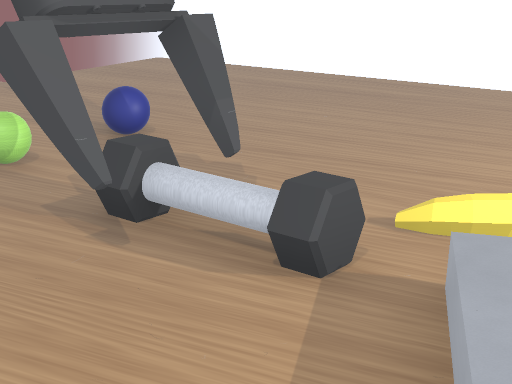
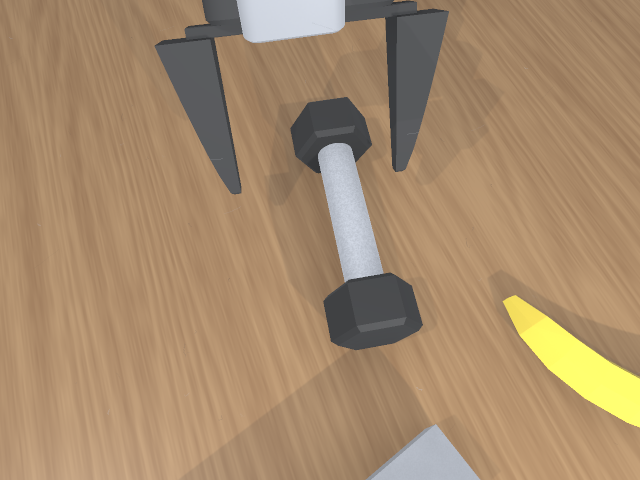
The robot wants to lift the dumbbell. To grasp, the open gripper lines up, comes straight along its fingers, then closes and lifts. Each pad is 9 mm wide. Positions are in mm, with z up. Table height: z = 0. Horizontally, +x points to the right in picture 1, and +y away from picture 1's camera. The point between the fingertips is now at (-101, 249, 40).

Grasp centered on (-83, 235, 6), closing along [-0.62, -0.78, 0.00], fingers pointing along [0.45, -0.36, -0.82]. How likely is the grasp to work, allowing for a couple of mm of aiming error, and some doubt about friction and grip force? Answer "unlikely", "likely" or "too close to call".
likely
